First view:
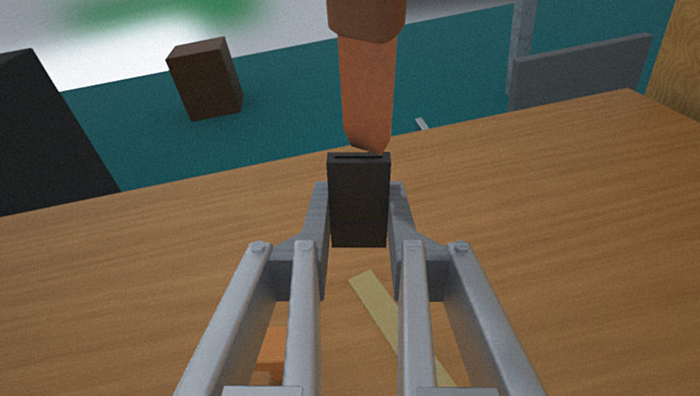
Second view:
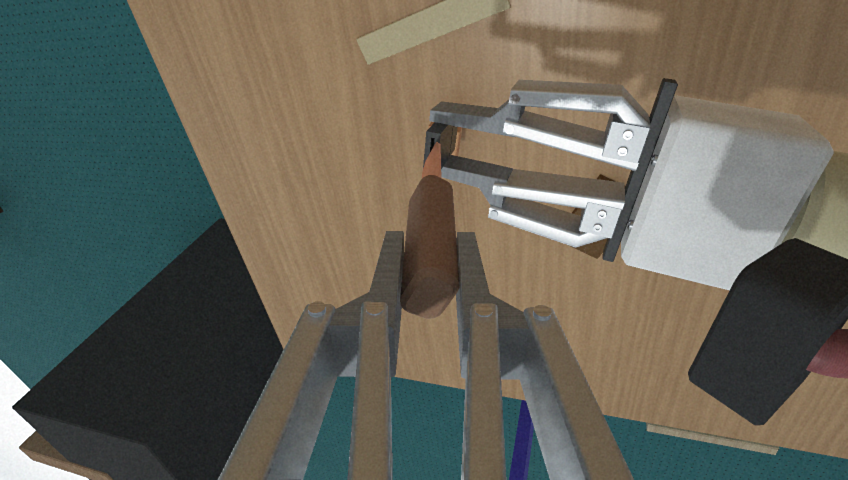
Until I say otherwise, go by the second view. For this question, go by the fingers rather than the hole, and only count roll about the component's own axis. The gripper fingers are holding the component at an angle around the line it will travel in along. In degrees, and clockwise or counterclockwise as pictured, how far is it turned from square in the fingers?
27 degrees, clockwise
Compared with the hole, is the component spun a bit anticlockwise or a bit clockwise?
clockwise
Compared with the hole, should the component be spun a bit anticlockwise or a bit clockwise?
anticlockwise
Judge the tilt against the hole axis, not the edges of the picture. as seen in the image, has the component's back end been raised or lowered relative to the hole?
it's been lowered.
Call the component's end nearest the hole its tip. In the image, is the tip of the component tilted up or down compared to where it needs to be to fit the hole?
up
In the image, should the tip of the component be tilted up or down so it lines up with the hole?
down
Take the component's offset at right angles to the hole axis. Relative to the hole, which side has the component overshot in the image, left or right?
Right
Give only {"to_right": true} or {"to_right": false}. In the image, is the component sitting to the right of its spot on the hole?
{"to_right": true}
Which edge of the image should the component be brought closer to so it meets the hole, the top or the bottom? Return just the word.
bottom
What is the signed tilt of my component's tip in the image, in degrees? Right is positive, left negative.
-15°
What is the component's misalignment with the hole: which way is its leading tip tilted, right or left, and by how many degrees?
Left, 15 degrees
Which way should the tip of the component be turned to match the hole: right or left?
Right
